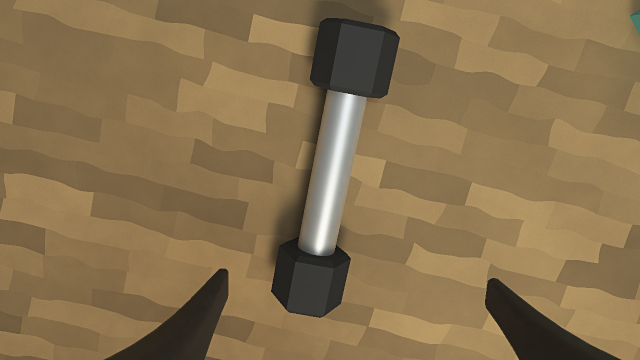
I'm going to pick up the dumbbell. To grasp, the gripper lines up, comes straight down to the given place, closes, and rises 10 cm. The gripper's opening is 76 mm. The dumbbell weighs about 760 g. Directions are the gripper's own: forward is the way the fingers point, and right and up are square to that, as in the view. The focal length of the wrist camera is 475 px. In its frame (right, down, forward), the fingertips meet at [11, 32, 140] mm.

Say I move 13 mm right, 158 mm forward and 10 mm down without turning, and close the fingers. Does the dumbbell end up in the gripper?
Yes.

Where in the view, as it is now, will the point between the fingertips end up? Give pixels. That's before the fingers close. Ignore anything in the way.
[358, 185]

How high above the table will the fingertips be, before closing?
18 mm
